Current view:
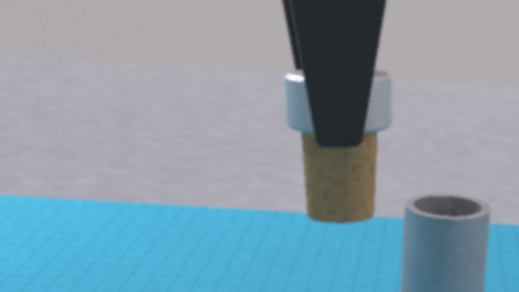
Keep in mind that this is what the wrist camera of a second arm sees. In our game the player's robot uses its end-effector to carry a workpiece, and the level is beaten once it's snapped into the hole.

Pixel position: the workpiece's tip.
(340, 215)

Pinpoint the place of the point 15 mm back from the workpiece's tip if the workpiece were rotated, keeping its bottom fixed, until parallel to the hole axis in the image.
(342, 161)

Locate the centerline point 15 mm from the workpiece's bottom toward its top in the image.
(340, 160)

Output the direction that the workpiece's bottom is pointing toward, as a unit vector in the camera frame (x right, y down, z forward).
[-0.02, 0.95, 0.30]

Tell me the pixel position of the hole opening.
(447, 205)

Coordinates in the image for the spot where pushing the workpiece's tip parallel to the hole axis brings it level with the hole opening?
(340, 227)

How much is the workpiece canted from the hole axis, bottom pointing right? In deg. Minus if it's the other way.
2

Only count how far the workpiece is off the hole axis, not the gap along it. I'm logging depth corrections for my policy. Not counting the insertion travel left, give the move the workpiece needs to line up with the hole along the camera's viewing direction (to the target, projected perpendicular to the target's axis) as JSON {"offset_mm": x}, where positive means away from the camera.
{"offset_mm": 25.6}

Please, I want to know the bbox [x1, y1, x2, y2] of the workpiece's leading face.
[307, 208, 374, 223]

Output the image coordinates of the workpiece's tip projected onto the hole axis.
(448, 194)

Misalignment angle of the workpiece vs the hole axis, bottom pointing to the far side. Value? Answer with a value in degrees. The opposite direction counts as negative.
-4
